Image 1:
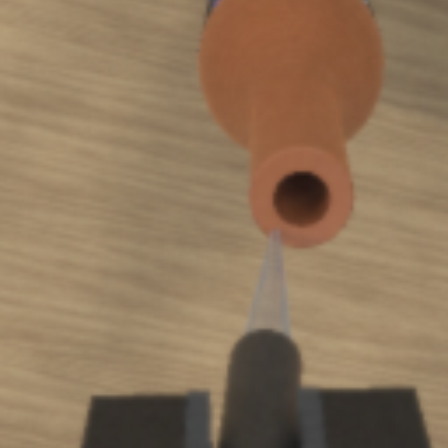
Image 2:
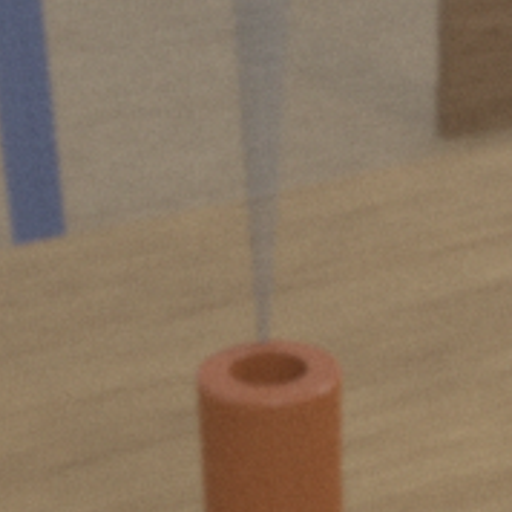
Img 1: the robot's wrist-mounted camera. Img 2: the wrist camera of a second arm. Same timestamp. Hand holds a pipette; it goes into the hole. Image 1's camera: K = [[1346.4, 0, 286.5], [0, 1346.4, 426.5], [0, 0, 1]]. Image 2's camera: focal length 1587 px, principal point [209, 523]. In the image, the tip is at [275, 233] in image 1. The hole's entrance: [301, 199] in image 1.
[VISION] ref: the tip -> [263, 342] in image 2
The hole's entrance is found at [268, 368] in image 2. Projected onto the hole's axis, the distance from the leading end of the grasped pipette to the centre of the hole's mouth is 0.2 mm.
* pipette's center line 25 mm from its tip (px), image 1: [270, 298]
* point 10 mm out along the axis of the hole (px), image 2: [264, 276]
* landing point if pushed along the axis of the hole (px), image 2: [263, 343]
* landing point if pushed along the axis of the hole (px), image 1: [275, 232]

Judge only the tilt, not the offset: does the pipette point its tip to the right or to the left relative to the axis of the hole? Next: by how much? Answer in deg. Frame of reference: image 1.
right, 1.9°

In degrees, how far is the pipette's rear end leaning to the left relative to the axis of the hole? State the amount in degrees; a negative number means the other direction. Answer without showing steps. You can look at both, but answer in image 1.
1.9

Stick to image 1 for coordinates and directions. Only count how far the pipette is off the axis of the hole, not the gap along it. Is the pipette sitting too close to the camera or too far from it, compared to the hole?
Too far

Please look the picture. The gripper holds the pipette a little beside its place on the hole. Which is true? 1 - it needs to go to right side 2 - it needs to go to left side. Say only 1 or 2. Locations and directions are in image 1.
1

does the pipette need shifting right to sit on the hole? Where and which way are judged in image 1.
yes

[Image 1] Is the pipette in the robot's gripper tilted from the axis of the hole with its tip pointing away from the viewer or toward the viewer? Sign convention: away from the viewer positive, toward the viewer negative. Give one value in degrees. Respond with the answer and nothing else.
0.7

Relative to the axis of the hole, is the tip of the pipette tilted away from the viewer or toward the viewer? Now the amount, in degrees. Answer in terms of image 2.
toward, 0.8°
